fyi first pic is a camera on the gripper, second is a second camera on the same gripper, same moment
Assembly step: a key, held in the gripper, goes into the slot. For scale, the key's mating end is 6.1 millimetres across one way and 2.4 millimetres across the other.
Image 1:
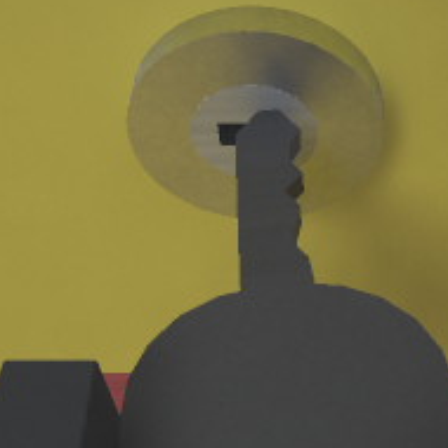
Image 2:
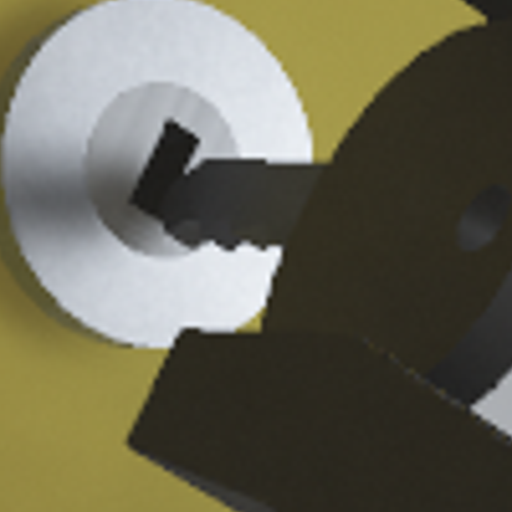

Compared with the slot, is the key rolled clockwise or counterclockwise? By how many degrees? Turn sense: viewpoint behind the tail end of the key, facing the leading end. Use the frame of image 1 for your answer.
0°

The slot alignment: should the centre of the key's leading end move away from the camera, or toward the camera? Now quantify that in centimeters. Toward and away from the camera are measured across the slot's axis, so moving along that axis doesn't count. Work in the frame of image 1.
away, 0.22 cm

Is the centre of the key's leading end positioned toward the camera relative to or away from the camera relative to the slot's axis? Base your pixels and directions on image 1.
toward

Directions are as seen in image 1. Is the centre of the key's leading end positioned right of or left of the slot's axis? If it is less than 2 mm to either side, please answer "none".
none

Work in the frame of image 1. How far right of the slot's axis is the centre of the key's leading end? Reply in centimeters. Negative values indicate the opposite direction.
+0.13

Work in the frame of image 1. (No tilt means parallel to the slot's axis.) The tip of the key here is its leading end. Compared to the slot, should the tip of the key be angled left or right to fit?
Right.

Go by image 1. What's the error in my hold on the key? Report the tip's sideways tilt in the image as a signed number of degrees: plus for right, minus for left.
-6°
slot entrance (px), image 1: [253, 133]
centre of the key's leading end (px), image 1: [269, 119]
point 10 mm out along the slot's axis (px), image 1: [245, 209]
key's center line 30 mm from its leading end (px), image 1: [287, 393]
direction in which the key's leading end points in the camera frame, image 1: [-0.11, -0.85, 0.52]
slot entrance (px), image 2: [164, 170]
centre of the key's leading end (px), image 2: [179, 204]
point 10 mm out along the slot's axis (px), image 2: [237, 159]
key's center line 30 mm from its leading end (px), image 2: [402, 224]
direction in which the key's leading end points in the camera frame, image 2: [-0.22, -0.12, 0.97]
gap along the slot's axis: 0.03 cm
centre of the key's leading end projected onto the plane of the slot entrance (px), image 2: [177, 205]
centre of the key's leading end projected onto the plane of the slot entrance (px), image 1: [269, 117]

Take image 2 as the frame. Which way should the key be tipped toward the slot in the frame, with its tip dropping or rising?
dropping
